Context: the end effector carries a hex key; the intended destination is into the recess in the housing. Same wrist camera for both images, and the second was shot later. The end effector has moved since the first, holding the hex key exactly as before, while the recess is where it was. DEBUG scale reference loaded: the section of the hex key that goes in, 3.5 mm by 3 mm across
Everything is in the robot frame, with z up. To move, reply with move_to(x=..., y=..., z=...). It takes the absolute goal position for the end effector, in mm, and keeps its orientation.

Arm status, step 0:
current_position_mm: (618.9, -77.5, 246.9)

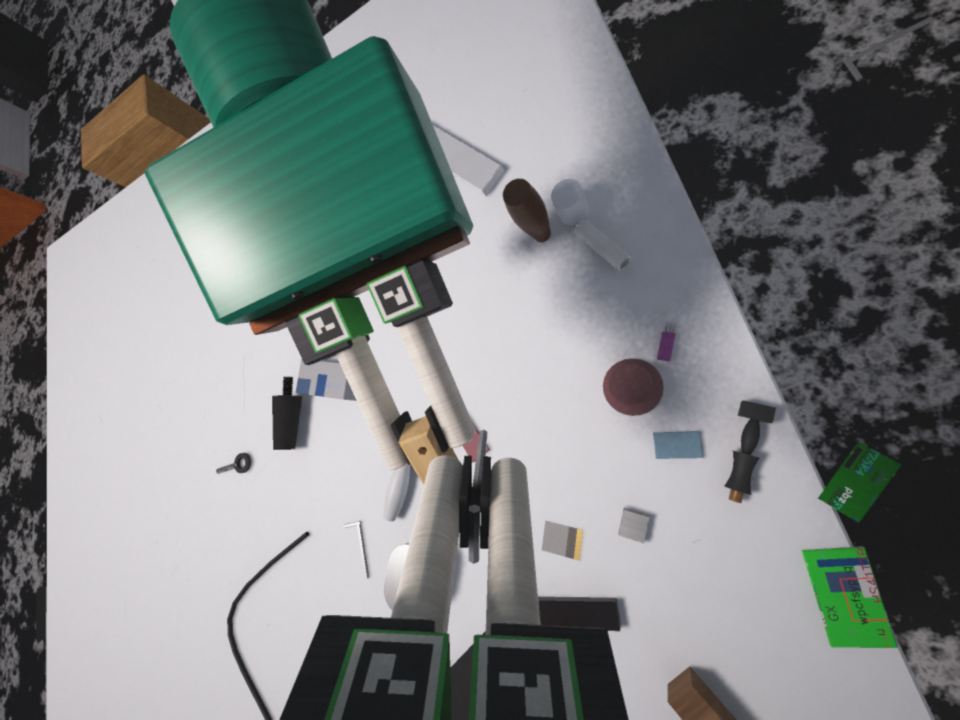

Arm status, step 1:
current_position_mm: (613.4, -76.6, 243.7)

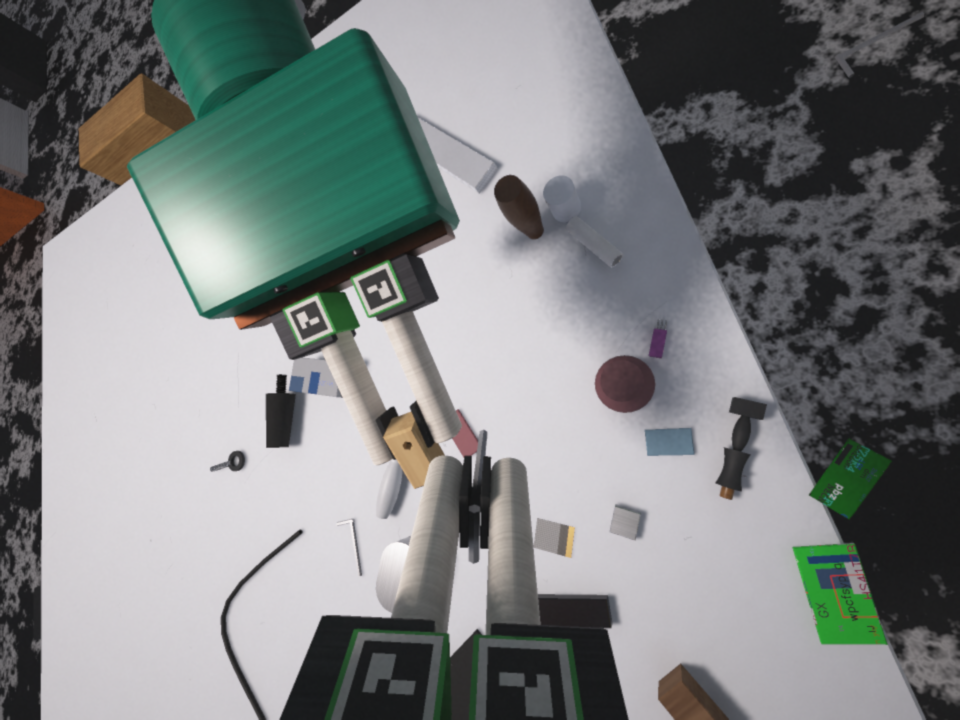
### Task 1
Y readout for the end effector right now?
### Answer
-76.6 mm
